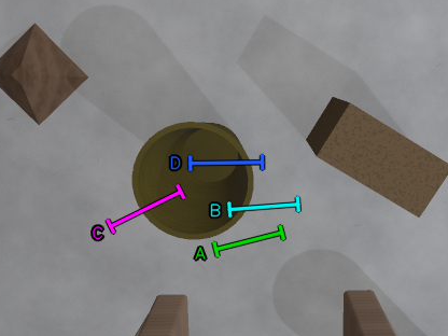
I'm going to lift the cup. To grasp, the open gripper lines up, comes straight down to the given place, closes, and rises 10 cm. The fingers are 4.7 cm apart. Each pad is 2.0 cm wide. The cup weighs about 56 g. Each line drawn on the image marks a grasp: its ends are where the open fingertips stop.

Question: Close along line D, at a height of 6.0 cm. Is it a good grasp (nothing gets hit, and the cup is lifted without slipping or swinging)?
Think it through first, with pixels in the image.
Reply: Open fingertips: (190, 163) and (262, 162)
Way in: clear.
The fingers overlap it by 2.4 cm from their tips.
Width at the pads: 0.8 cm
Once gripped, the pads press on it about 10° from head-on.
Weight: about 56 g
Center of mass: (203, 165), 3.3 cm horizontally from the middle of where it's gripped
The pads can hold that.
Answer: Yes
